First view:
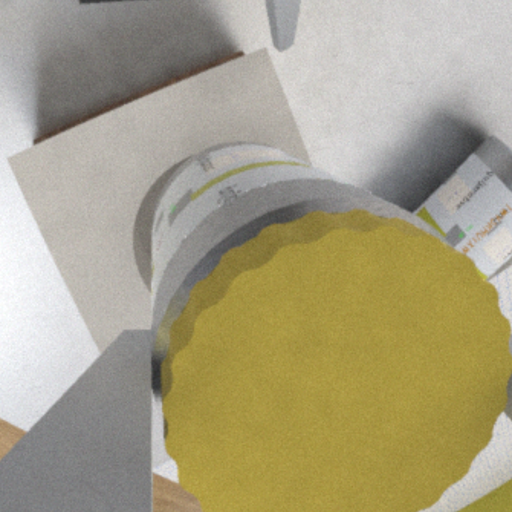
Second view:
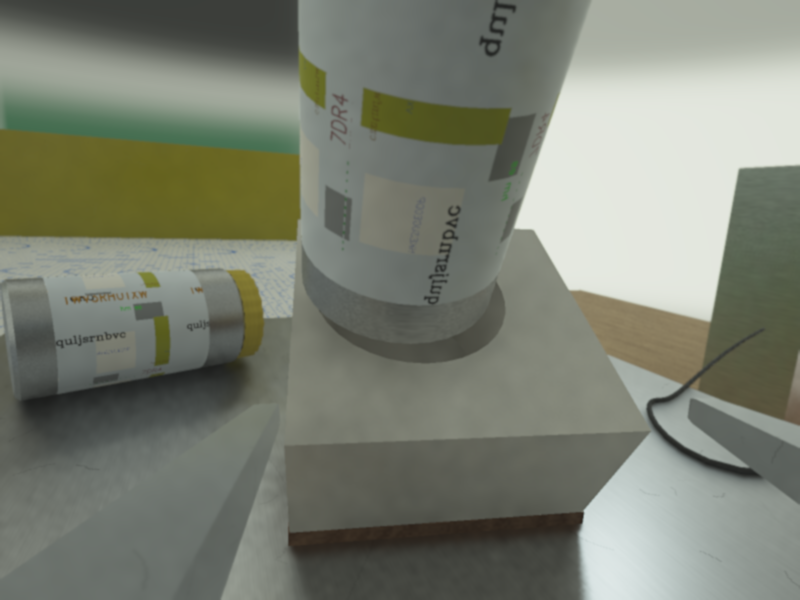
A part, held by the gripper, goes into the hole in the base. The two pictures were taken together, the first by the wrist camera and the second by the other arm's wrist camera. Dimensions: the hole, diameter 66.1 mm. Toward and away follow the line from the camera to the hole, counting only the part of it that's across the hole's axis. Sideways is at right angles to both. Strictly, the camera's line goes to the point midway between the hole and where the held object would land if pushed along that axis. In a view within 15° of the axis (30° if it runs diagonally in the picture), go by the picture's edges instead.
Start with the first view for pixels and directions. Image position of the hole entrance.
(224, 241)

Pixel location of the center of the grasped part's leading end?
(240, 228)

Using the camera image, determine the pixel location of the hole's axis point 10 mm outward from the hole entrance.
(228, 248)

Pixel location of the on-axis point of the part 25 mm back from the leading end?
(251, 247)

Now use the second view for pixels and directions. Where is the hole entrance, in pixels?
(410, 289)

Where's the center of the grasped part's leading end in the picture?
(396, 279)

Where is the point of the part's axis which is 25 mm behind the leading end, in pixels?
(407, 212)

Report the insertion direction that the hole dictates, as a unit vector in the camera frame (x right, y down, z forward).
[-0.13, 0.74, 0.66]

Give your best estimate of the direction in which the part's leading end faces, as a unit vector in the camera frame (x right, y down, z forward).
[-0.13, 0.74, 0.66]

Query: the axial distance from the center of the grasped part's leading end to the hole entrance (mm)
8.1 mm

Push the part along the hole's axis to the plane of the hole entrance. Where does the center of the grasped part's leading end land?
(393, 297)

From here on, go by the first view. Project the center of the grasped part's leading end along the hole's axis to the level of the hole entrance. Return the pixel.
(237, 223)

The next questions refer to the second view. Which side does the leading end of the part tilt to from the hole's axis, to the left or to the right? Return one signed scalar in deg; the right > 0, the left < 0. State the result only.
0

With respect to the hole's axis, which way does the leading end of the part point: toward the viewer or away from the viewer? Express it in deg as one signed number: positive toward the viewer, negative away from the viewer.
0

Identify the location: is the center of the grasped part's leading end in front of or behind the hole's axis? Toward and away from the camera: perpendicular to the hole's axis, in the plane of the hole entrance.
in front

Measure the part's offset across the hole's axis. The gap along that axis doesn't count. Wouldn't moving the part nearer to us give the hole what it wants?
No

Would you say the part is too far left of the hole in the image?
Yes

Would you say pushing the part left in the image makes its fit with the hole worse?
Yes

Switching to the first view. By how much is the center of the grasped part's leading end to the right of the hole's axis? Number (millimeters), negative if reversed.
6.8

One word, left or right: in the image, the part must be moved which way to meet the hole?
left
